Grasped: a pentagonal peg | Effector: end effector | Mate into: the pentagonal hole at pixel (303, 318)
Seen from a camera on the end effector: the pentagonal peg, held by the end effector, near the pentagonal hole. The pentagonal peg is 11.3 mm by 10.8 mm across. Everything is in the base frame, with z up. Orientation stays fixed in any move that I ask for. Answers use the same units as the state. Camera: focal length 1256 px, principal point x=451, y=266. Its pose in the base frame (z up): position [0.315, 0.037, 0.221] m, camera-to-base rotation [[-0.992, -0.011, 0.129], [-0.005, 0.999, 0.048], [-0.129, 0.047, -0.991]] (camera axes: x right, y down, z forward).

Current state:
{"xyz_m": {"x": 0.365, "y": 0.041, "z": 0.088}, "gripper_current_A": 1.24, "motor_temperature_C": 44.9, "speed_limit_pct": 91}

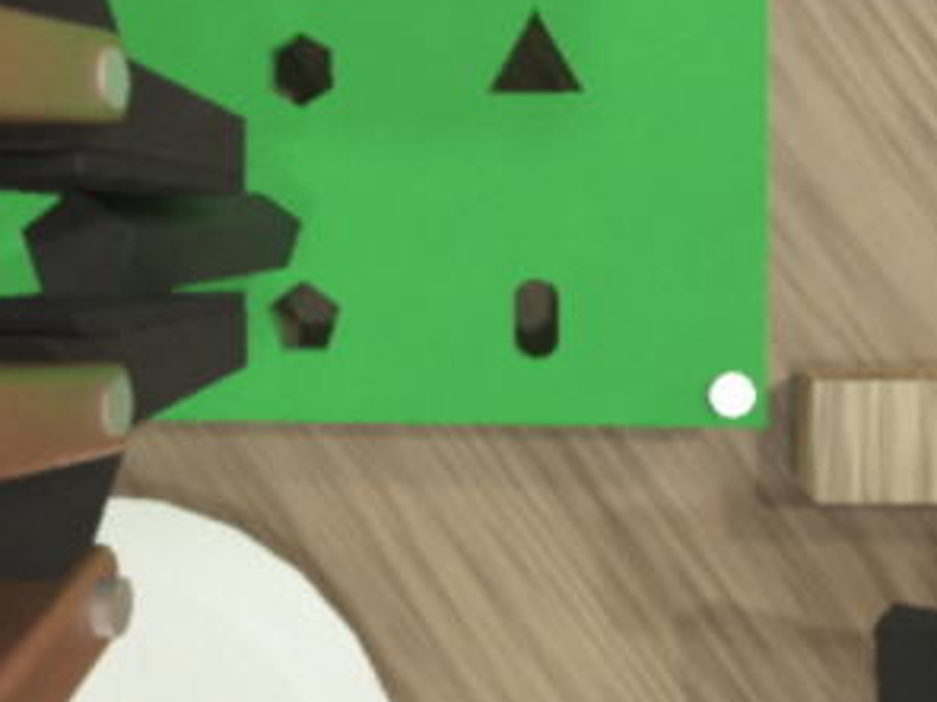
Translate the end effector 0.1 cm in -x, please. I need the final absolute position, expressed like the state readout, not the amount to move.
{"x": 0.364, "y": 0.041, "z": 0.088}
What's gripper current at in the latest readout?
1.24 A
